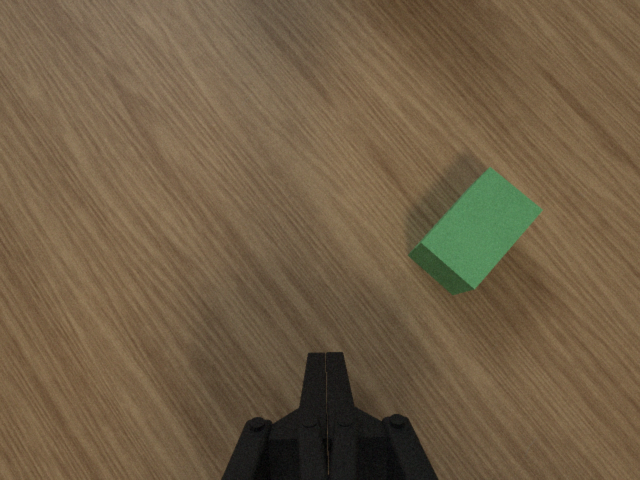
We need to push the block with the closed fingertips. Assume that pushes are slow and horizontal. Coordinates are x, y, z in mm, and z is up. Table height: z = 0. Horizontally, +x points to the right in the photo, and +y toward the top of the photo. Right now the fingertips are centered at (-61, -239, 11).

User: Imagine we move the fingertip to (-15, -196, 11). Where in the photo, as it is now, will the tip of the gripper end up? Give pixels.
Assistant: (439, 264)

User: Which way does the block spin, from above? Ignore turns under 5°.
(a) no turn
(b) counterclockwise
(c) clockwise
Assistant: a

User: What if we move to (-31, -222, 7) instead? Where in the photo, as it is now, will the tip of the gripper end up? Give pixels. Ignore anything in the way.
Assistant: (400, 330)
